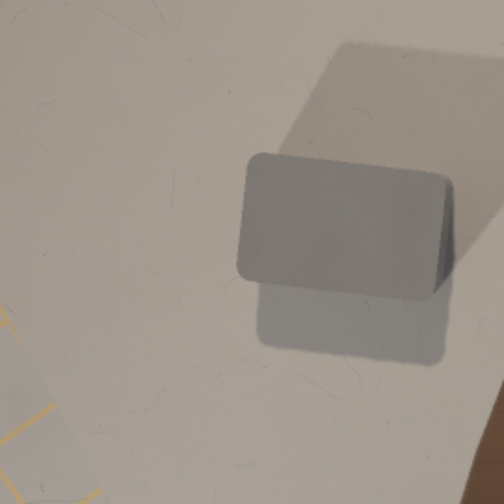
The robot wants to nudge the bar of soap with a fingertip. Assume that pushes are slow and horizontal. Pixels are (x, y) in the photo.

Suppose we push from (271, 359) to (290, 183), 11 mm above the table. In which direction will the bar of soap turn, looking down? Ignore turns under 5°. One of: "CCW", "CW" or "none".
CW
